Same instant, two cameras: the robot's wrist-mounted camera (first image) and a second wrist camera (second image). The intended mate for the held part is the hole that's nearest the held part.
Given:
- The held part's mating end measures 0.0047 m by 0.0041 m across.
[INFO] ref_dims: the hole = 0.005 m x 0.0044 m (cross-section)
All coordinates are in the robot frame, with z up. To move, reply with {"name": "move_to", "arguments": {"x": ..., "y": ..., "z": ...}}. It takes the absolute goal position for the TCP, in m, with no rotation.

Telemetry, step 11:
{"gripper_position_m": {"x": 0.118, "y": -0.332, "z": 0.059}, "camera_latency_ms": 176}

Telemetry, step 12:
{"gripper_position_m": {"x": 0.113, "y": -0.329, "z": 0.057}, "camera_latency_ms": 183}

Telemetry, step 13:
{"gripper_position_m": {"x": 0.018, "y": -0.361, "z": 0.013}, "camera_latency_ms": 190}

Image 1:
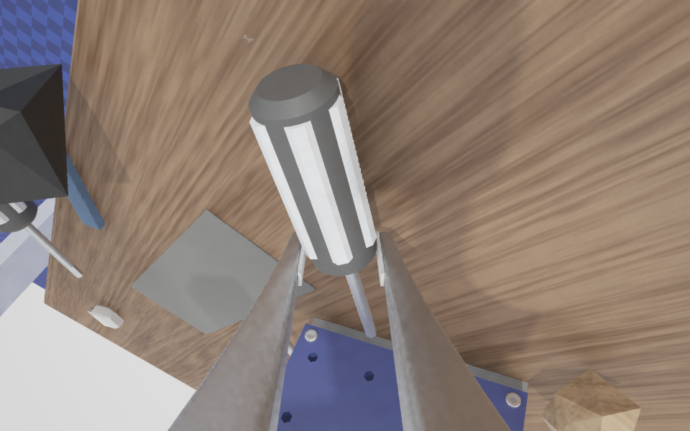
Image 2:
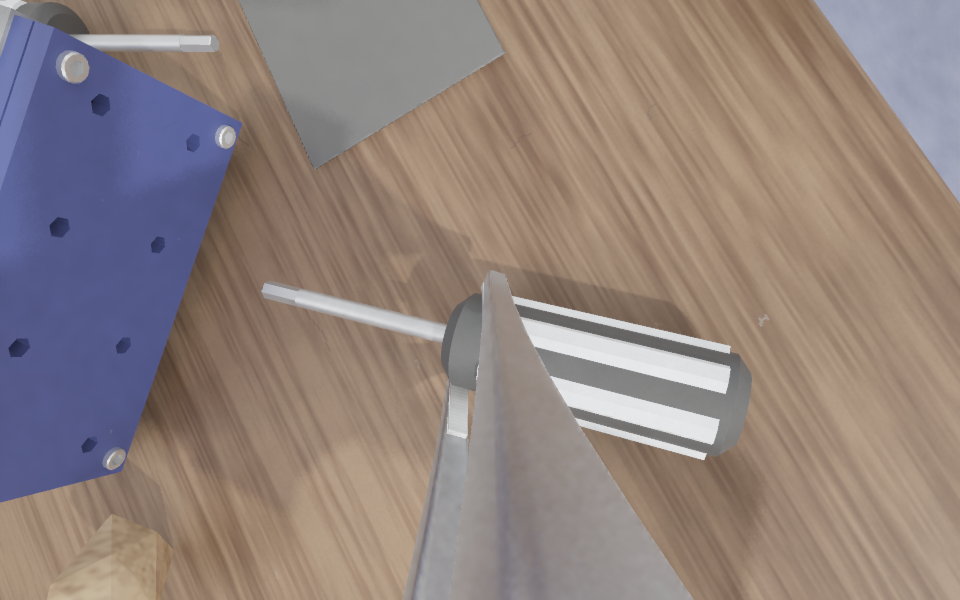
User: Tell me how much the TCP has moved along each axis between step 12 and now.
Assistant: {"x": -0.095, "y": -0.032, "z": -0.044}
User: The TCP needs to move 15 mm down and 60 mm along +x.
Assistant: {"name": "move_to", "arguments": {"x": 0.078, "y": -0.361, "z": -0.002}}
